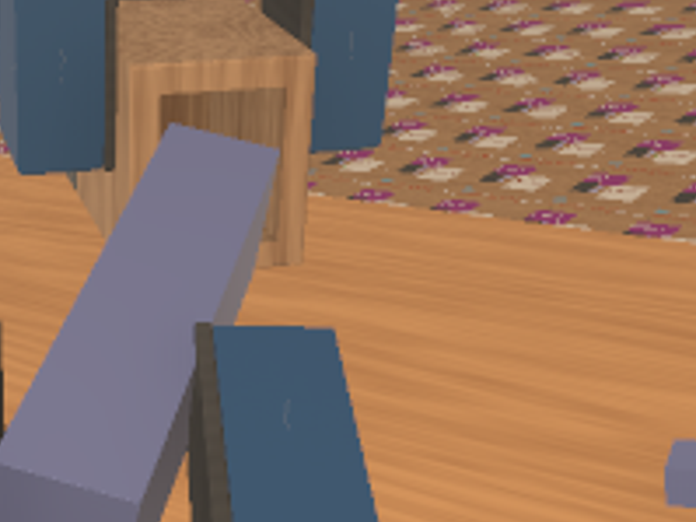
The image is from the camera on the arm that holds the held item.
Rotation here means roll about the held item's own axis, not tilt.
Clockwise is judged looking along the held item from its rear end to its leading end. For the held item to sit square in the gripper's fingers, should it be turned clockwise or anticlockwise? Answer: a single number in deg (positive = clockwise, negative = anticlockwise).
-6
